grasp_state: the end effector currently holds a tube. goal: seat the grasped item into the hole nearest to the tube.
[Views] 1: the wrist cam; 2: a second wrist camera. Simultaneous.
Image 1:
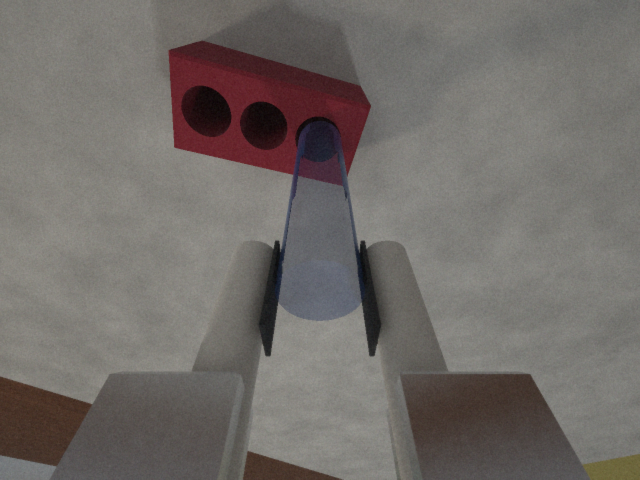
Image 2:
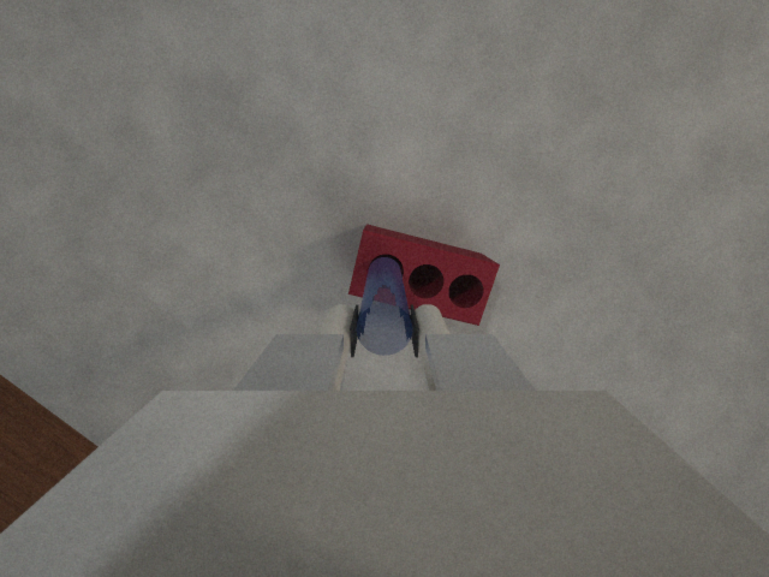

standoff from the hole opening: 3.6 mm
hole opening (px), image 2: (385, 271)
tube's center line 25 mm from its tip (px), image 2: (384, 281)
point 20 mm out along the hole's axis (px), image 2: (385, 278)
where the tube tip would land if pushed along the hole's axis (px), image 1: (319, 140)
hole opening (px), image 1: (318, 140)
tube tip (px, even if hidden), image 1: (320, 142)
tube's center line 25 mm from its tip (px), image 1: (320, 161)
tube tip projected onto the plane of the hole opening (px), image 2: (384, 271)
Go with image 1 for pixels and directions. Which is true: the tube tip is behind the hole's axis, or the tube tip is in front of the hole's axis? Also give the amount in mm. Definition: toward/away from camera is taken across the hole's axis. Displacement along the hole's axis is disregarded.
0.2 mm in front
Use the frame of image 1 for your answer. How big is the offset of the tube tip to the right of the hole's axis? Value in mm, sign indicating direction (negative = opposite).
1.0
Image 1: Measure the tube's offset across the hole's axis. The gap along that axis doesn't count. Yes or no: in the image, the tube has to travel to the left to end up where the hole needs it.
Yes
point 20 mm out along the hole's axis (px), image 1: (318, 154)
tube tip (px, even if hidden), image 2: (384, 273)
